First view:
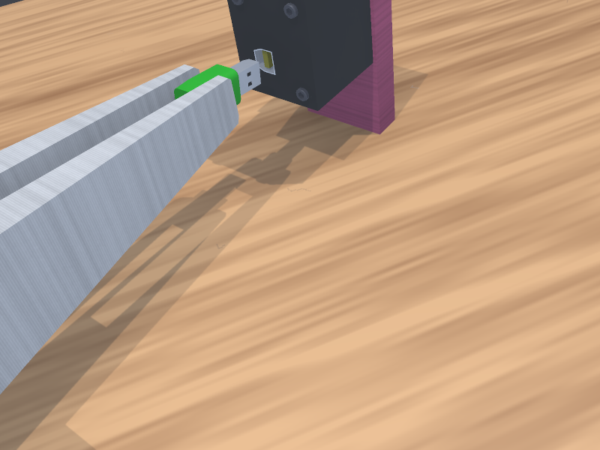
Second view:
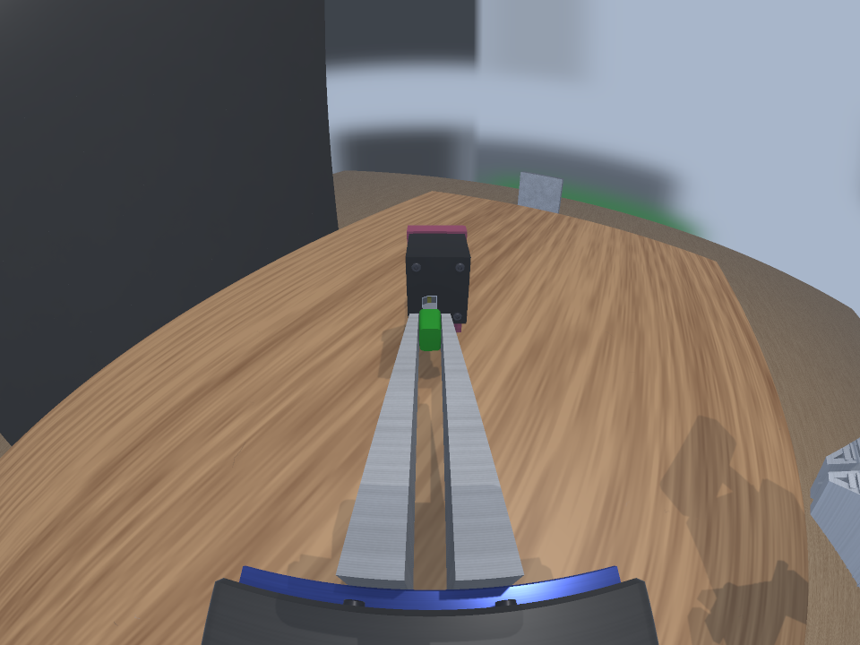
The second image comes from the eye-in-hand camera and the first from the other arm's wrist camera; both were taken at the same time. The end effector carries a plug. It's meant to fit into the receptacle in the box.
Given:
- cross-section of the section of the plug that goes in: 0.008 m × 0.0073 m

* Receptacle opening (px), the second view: (429, 302)
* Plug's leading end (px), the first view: (252, 70)
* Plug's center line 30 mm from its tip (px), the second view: (430, 338)
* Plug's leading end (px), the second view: (429, 309)
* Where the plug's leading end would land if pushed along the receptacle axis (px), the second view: (429, 302)
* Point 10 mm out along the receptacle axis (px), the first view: (245, 74)
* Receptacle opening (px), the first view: (264, 60)
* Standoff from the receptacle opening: 0.7 cm

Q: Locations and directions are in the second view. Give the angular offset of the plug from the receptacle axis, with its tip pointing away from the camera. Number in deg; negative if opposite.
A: +7.2

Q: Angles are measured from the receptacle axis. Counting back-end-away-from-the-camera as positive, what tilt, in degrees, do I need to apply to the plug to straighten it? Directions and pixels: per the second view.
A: 7.2 degrees

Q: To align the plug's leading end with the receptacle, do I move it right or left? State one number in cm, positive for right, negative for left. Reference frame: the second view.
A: 0.0
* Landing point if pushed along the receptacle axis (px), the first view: (264, 60)
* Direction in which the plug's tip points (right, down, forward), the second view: [-0.01, -0.47, 0.88]
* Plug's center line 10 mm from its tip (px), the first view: (232, 81)

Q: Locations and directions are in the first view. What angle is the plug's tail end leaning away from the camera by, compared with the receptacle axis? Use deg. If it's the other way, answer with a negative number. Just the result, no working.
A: -4.8

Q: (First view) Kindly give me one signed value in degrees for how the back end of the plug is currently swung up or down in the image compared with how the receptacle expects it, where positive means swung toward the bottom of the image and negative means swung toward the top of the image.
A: -5.3°

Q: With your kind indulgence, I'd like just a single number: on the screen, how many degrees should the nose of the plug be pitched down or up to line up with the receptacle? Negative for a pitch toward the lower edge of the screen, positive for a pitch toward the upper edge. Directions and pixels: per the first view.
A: +5.3°
